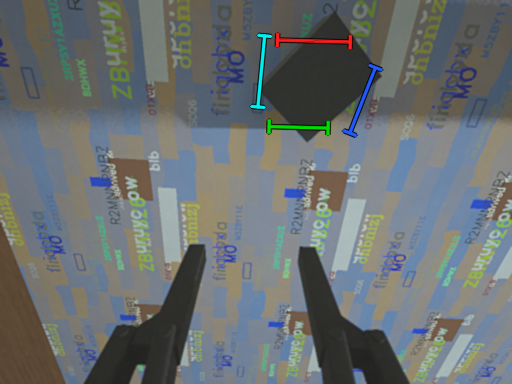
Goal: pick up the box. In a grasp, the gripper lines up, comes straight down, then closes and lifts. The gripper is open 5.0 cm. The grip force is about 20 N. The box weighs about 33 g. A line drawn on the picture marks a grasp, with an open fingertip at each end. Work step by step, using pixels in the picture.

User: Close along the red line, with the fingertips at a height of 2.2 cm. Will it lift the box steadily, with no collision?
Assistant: Open fingertips: (277, 39) and (350, 42)
Way in: a finger hits the box at (358, 44).
Answer: No
